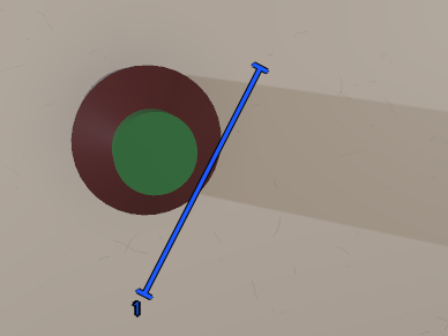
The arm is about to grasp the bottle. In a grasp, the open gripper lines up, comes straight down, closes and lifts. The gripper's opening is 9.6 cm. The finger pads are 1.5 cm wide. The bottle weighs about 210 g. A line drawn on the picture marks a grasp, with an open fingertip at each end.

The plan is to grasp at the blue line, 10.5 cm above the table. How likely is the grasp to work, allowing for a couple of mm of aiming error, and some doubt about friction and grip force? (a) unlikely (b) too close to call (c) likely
a
